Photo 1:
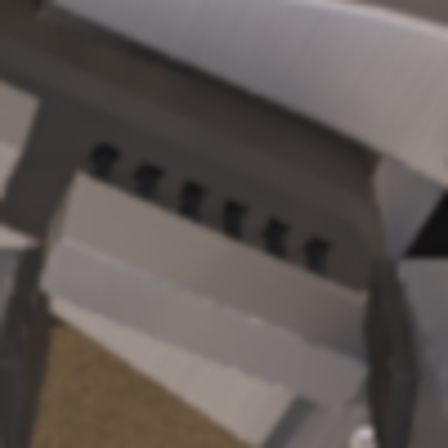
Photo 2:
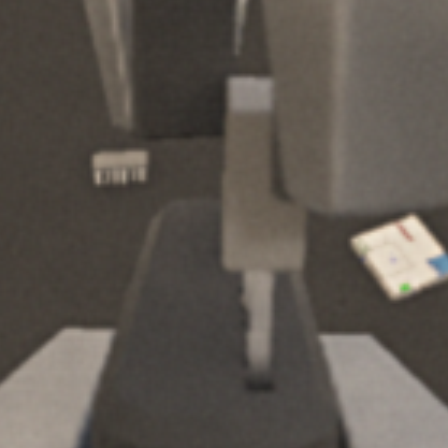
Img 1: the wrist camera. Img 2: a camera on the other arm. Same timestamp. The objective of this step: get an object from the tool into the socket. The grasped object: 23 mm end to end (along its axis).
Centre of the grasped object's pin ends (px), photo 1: (211, 205)
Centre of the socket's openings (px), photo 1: (212, 204)
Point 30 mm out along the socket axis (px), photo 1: (207, 373)
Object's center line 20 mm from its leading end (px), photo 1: (208, 310)
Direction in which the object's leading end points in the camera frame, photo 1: [0.01, -0.40, 0.92]
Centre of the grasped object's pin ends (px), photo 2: (253, 329)
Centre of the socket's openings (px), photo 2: (254, 331)
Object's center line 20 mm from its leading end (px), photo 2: (259, 127)
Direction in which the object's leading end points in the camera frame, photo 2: [-0.02, 0.97, 0.23]
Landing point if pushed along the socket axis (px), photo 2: (253, 331)
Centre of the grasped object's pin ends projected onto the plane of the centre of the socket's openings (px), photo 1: (211, 204)

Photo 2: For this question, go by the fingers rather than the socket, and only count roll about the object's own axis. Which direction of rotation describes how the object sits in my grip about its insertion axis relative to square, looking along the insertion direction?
Clockwise

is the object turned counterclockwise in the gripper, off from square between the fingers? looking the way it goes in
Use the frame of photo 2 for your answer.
no

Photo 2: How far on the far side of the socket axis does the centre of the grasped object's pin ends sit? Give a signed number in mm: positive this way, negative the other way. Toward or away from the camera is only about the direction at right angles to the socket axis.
0

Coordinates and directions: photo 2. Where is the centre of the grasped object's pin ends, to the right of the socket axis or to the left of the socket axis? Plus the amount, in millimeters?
0 mm
